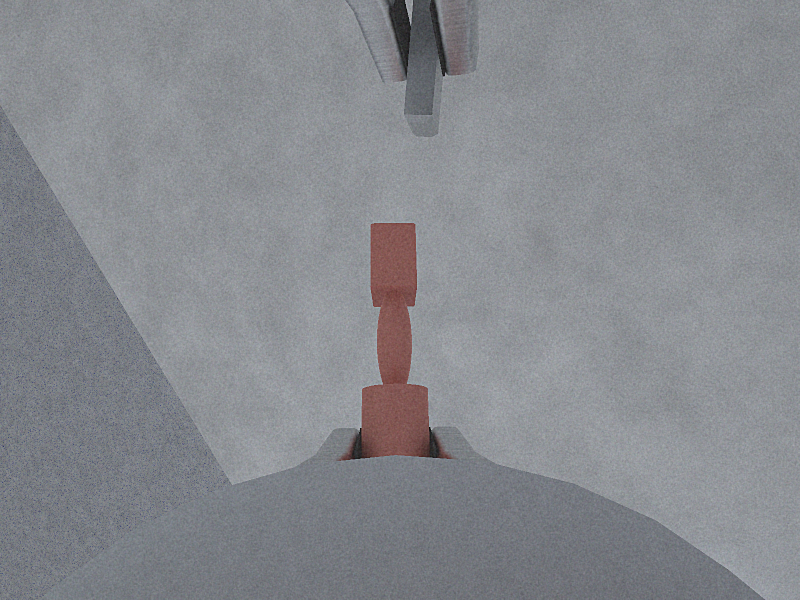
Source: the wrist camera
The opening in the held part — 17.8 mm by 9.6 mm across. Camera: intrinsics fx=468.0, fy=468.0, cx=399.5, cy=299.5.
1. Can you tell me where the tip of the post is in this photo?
(421, 129)

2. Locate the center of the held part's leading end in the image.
(393, 237)

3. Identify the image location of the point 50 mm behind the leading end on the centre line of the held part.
(394, 385)

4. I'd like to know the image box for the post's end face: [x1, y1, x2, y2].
[409, 122, 432, 136]

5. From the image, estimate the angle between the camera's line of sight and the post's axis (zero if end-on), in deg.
72°

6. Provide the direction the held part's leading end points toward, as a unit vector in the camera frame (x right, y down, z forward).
[-0.01, -0.95, 0.30]

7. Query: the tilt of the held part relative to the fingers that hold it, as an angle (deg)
72°

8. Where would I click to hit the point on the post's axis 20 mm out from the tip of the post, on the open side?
(415, 195)

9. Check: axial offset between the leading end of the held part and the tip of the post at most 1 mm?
No

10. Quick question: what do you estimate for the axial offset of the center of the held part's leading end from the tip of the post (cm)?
3.19 cm

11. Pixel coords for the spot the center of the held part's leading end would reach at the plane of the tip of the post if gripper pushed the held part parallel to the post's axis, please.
(400, 143)

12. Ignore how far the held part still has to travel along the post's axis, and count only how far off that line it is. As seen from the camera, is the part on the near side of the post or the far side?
far

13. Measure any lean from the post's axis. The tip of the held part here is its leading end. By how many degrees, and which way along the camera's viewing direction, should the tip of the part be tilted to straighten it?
20° toward the camera

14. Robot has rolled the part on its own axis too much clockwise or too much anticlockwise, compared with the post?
clockwise

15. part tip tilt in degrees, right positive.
-5

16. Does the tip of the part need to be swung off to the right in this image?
Yes.
